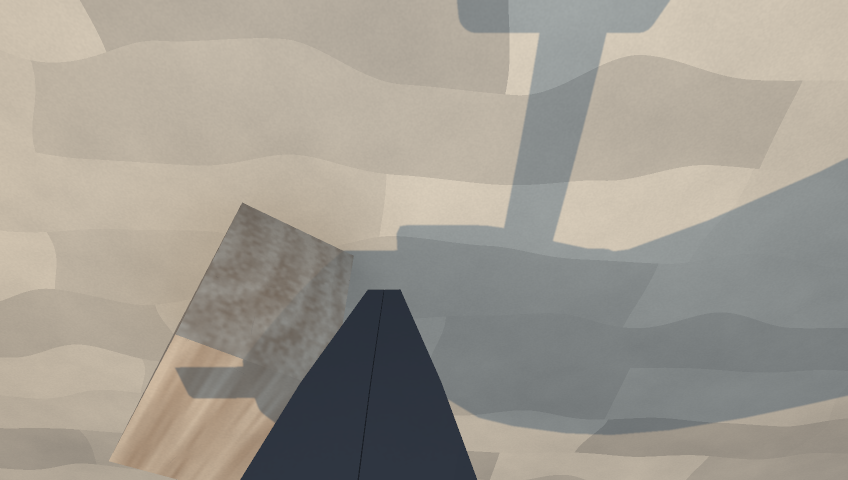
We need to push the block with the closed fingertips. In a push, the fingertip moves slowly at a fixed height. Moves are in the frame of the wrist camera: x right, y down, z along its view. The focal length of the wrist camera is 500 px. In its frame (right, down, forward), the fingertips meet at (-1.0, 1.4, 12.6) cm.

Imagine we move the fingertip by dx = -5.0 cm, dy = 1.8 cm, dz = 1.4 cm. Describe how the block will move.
It slides, and turns counterclockwise by about 20° (seen from above).
